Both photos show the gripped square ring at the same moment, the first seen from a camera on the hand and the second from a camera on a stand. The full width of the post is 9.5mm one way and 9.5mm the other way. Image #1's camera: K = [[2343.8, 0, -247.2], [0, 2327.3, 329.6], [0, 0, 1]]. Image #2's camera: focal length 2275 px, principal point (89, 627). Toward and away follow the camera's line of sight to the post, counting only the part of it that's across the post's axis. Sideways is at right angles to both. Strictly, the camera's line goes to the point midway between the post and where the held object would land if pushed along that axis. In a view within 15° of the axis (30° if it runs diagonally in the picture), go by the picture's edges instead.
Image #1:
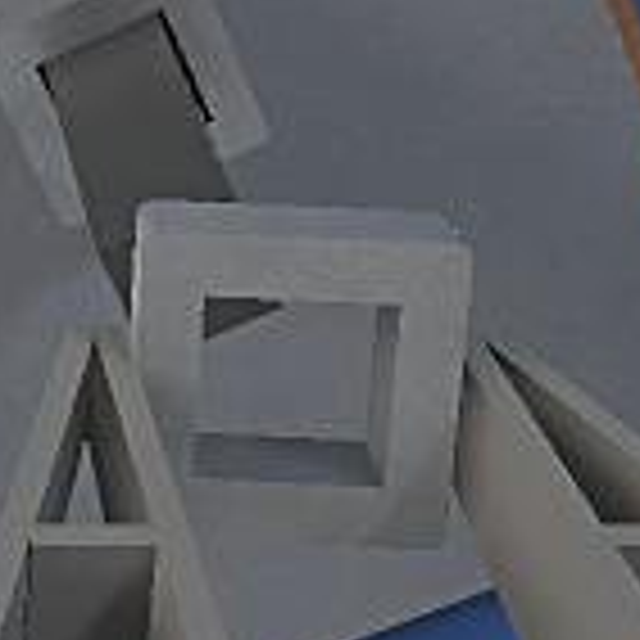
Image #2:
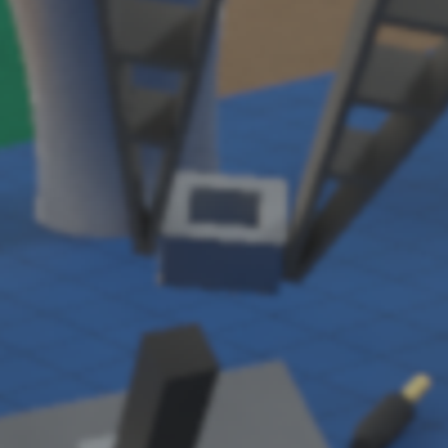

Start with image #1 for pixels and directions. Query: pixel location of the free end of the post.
(190, 280)
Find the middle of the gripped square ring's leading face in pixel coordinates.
(280, 351)
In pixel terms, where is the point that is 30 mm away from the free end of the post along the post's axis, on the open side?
(278, 532)
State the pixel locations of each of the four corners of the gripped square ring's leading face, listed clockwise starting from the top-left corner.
(137, 198), (448, 211), (421, 500), (120, 484)
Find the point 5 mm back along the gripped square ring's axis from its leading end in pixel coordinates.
(288, 373)
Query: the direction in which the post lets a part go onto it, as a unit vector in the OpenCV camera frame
[0.00, -0.49, 0.87]
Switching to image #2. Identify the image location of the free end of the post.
(181, 350)
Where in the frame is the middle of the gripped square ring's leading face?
(219, 259)
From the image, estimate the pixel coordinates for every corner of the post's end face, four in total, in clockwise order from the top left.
(142, 332), (198, 321), (221, 367), (165, 379)
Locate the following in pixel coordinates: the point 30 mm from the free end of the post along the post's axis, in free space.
(220, 213)
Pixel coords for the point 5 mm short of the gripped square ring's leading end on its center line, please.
(222, 230)
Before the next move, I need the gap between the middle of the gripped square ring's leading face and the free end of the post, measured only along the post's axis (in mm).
16.6
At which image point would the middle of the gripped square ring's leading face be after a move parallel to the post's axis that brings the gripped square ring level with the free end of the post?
(198, 333)
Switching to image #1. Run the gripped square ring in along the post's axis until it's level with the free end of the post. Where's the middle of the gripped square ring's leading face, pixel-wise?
(231, 226)
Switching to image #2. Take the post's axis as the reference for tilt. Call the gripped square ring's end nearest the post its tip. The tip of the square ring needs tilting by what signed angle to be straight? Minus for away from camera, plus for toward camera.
-13°
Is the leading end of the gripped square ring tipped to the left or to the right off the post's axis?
right
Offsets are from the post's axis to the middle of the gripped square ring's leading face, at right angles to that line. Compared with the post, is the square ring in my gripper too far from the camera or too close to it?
It's too far from the camera.
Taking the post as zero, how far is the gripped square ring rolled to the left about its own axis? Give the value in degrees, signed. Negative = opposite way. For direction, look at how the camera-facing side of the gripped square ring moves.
27
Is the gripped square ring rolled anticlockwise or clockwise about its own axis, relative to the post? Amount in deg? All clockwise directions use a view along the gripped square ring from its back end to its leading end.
27 degrees clockwise
